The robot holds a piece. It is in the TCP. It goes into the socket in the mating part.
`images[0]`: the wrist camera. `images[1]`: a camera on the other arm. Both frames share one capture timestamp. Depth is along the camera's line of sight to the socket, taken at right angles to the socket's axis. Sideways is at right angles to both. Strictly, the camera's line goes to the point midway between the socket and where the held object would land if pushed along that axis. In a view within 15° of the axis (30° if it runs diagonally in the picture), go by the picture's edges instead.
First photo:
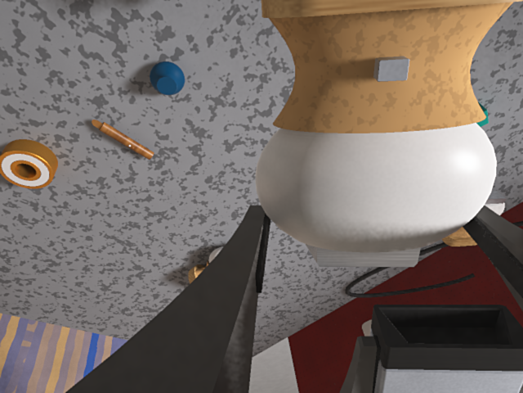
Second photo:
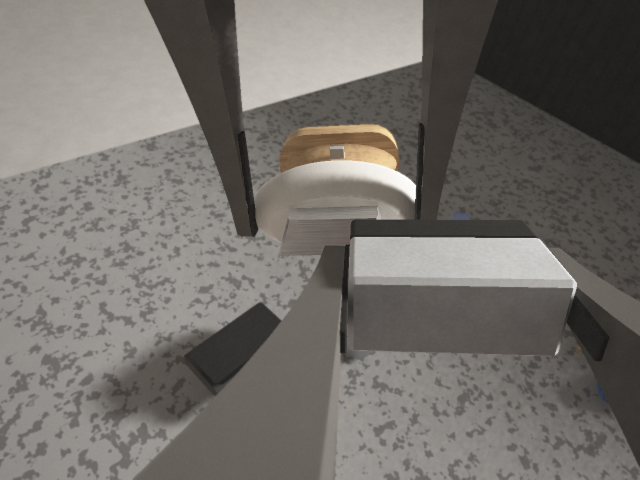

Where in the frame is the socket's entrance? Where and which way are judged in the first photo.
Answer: (449, 324)

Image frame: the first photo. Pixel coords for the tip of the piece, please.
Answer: (362, 253)

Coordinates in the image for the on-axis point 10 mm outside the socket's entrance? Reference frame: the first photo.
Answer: (456, 296)

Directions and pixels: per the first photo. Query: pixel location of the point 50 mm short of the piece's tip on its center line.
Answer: (381, 54)

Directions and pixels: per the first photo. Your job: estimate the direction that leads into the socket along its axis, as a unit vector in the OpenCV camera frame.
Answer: [0.05, 0.89, 0.45]

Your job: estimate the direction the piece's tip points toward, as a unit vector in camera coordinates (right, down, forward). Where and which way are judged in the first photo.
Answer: [0.07, 0.86, 0.51]

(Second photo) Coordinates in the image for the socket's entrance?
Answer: (433, 252)

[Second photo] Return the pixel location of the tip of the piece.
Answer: (333, 237)

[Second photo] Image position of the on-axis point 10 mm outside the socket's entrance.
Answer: (427, 234)

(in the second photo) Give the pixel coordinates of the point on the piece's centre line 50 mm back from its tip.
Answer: (338, 174)

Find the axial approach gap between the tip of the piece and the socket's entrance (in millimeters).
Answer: 20.1 mm

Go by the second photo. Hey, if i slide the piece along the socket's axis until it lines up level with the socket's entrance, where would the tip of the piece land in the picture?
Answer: (329, 272)

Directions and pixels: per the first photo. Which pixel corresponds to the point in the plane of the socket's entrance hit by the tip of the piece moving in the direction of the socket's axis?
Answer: (356, 309)

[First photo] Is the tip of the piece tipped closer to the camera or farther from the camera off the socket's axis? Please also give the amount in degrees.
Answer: Farther, 4 deg

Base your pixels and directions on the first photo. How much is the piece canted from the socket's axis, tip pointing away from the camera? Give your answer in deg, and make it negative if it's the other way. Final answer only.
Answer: 4

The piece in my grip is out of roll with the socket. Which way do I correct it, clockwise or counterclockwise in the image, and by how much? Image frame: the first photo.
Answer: Counterclockwise, by 2°.

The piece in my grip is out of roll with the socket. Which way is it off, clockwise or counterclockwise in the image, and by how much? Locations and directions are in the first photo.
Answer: Clockwise, by 2°.

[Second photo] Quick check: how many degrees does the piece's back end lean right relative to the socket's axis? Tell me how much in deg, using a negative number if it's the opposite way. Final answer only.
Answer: -1

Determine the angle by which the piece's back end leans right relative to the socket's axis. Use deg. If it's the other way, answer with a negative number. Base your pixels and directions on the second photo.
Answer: -1

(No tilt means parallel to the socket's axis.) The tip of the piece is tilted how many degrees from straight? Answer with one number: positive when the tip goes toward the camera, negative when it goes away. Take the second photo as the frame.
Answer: -4°

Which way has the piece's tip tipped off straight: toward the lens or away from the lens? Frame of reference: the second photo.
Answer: Away from the lens, by 4°.
